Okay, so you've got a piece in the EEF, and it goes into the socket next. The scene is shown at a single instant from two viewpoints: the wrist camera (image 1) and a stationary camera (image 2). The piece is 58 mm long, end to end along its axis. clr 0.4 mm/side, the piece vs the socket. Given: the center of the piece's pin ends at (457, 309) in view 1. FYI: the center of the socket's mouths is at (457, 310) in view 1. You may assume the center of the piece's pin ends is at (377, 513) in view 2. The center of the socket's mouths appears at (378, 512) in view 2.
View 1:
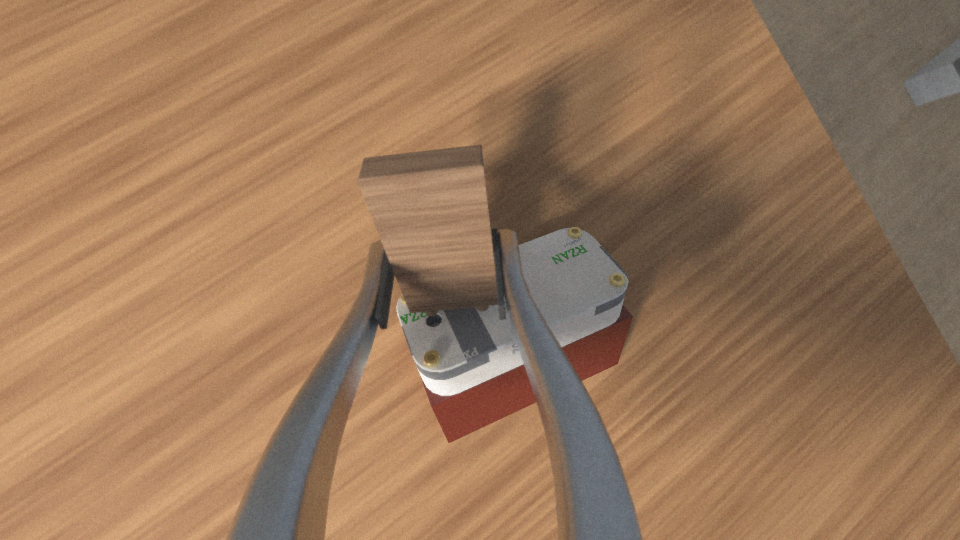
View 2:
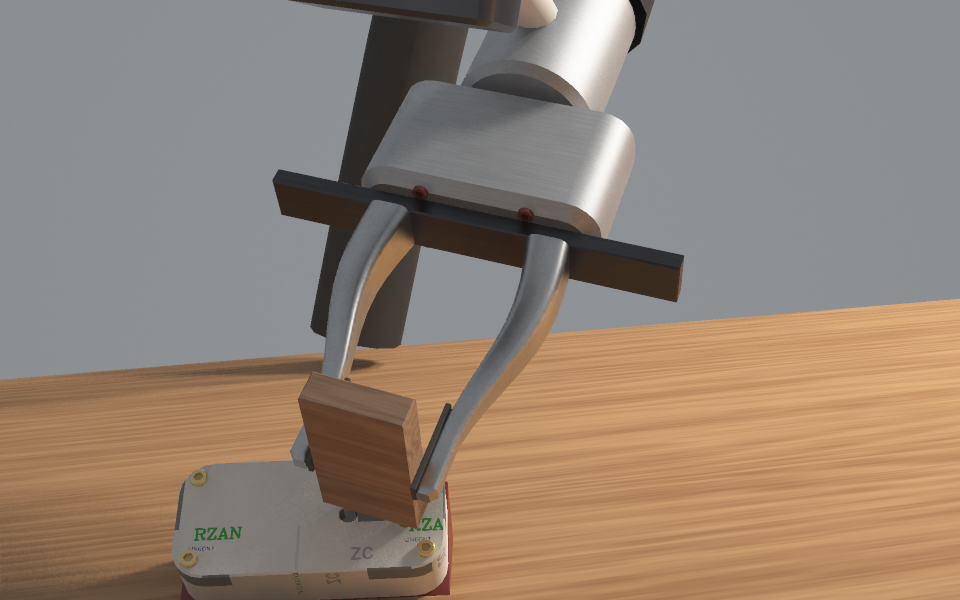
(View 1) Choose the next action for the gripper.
Twist the piece 20.7° anticlockwise, as seen from its tail end. Then guide it straight in.
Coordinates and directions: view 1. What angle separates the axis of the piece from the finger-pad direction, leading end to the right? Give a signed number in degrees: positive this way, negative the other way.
1.3
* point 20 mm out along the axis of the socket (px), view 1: (448, 271)
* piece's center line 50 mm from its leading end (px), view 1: (427, 189)
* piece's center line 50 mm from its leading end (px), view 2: (359, 416)
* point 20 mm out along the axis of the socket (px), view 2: (371, 476)
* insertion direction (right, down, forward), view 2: [0.03, 0.63, 0.77]
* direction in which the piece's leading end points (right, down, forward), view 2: [0.03, 0.63, 0.78]
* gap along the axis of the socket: 0.2 mm
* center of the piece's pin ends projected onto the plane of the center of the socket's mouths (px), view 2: (378, 513)
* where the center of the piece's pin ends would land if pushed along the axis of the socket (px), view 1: (457, 309)
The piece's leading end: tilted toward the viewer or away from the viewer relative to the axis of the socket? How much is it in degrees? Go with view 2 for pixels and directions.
away, 0.1°
